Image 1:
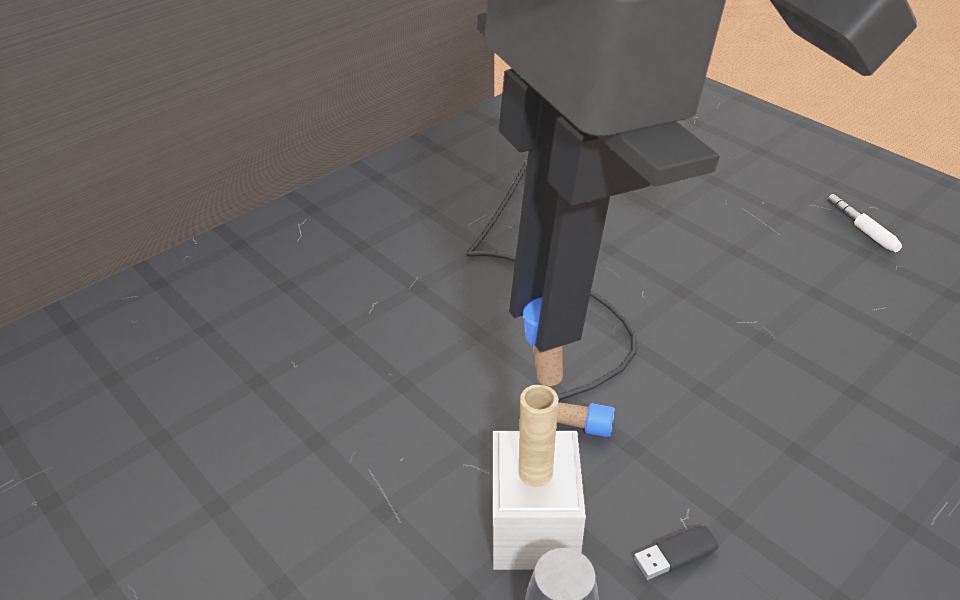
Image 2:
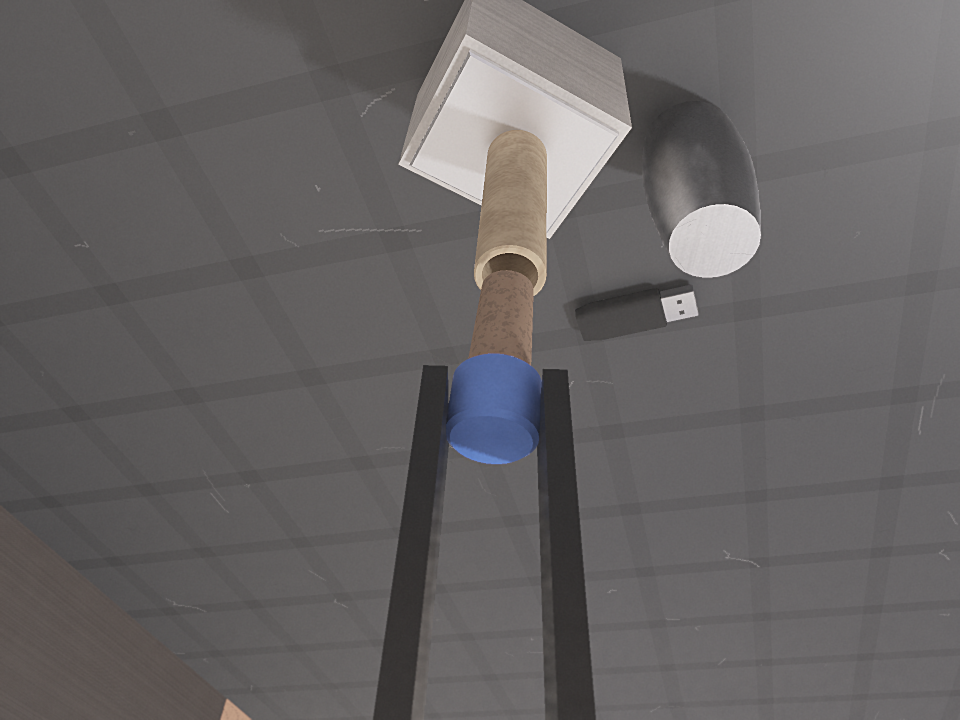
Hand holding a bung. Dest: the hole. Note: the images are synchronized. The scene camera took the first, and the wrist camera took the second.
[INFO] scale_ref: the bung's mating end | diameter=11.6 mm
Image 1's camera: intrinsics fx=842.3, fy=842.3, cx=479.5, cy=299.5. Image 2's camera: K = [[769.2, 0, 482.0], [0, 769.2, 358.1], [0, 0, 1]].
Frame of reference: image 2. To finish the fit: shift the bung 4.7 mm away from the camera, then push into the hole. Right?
No. Tilt the bung's tail end 5 deg toward the camera, pivoting on its tip. Then make that move, and push it straight in.
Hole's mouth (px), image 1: (539, 398)
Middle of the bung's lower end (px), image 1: (550, 376)
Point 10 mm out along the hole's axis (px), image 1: (540, 381)
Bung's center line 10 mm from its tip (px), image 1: (548, 359)
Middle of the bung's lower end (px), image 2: (507, 289)
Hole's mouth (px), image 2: (509, 275)
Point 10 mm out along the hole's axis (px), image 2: (508, 306)
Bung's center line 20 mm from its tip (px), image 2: (499, 365)
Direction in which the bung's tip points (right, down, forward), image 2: [0.10, -0.76, 0.65]
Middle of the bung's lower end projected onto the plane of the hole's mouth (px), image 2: (509, 258)
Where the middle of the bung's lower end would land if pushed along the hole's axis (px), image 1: (548, 393)
